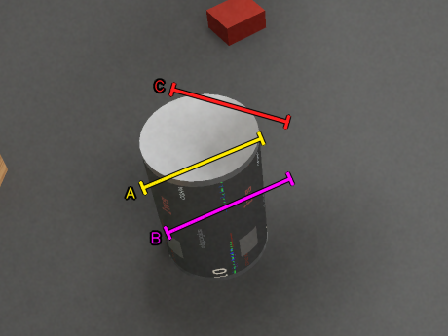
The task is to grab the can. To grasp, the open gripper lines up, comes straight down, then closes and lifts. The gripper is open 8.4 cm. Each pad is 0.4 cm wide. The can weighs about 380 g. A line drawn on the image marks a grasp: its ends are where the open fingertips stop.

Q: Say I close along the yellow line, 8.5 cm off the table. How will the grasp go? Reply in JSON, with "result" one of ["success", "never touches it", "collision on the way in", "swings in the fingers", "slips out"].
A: {"result": "success"}
